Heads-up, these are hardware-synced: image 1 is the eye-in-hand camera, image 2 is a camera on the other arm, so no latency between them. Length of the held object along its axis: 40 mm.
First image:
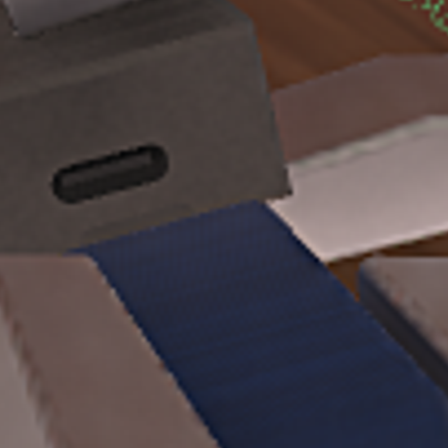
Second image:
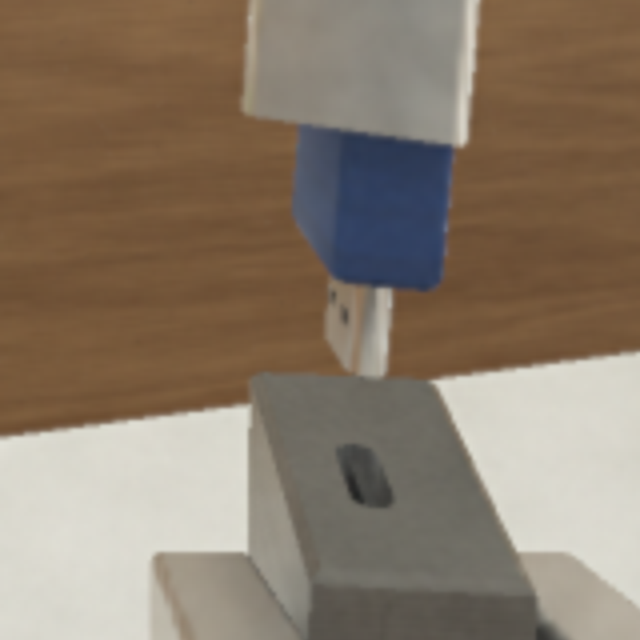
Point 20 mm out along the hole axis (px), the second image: (371, 181)

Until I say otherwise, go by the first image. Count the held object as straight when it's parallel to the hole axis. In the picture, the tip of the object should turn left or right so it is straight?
left

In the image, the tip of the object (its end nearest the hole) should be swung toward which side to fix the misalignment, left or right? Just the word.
left
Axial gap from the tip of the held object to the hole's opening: 8 mm
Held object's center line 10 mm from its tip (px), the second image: (366, 208)

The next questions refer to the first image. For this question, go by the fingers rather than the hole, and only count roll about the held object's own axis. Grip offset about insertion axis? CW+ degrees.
-16.0°
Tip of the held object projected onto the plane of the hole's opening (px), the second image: (351, 466)
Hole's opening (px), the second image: (364, 475)
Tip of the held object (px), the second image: (354, 357)
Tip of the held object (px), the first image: (137, 232)

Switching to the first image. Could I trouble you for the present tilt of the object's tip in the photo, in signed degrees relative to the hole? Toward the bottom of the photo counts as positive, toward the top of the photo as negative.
+2.9°
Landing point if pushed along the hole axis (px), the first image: (96, 186)
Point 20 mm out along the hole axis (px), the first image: (230, 305)

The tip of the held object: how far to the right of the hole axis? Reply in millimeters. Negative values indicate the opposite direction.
-1
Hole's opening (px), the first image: (110, 174)

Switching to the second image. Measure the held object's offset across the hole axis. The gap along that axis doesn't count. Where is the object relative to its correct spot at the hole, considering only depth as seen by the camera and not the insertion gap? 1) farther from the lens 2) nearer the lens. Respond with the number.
1
